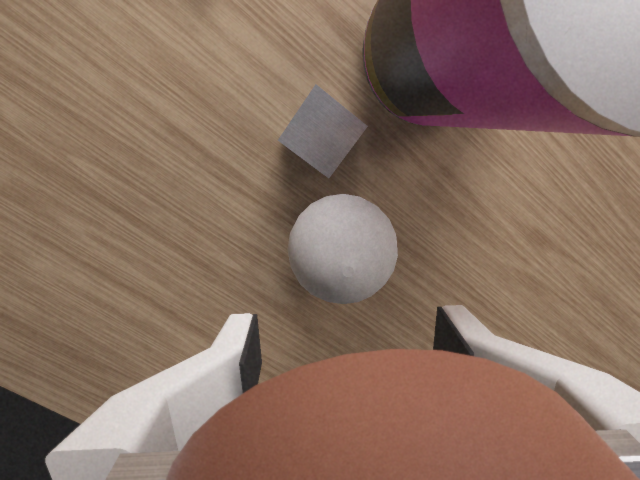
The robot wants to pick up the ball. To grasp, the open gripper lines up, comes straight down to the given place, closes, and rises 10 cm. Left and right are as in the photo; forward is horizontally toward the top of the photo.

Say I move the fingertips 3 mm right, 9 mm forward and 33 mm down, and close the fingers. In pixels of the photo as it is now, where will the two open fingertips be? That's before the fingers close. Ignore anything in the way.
(277, 270) and (415, 265)

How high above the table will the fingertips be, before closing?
49 mm

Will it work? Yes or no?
No
